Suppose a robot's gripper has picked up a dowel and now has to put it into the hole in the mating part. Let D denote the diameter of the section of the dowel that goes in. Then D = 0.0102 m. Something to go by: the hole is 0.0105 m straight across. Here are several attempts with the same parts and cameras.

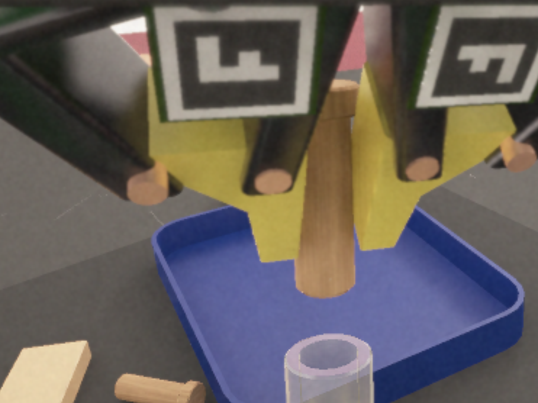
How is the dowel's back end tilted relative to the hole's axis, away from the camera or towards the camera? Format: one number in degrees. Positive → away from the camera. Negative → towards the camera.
0
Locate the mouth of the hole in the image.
(328, 353)

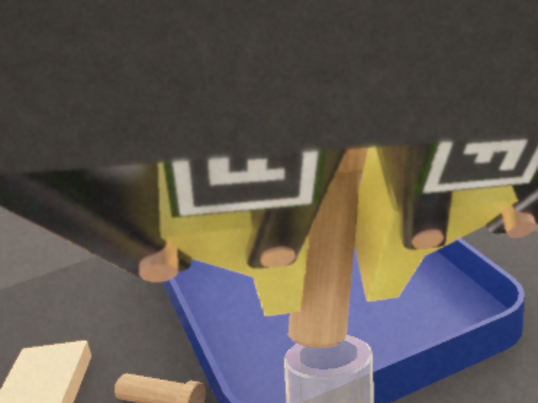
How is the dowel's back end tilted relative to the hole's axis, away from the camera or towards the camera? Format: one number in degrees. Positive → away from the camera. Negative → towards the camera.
10
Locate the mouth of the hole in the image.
(328, 353)

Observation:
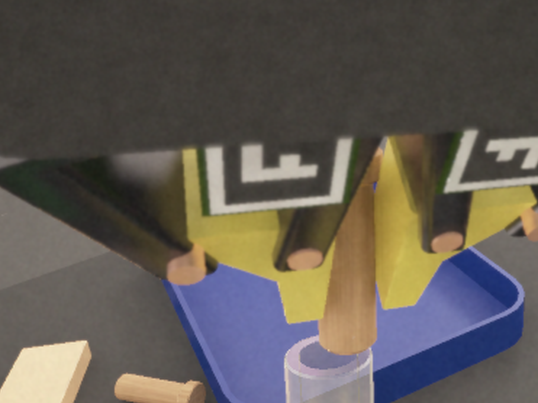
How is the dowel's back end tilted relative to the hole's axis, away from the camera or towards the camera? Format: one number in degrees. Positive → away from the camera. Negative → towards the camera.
0
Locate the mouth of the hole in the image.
(328, 353)

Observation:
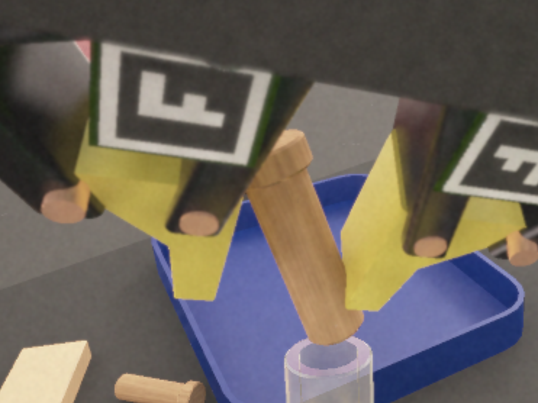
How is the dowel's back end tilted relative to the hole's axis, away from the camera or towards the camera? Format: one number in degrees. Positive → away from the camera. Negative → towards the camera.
-3
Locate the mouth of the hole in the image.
(328, 353)

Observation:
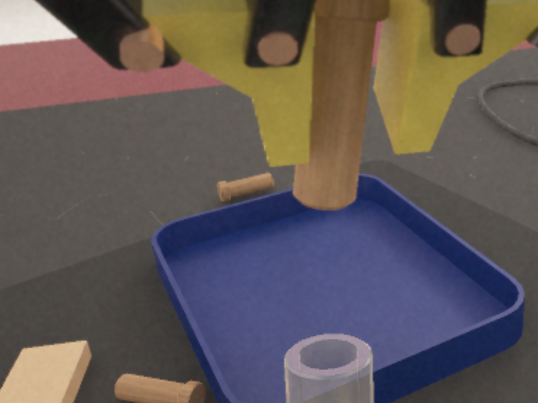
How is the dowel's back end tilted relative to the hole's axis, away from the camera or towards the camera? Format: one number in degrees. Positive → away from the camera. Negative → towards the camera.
-7
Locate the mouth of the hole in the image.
(328, 353)
